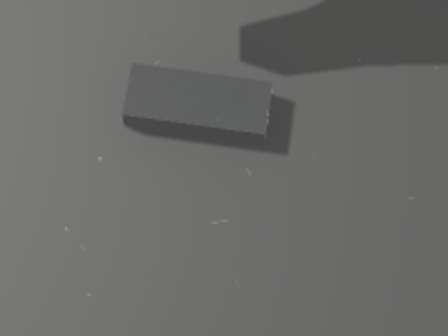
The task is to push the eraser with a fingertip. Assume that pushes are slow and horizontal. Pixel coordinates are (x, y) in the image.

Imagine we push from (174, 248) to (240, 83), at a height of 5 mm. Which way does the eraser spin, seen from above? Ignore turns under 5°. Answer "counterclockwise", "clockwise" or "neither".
counterclockwise
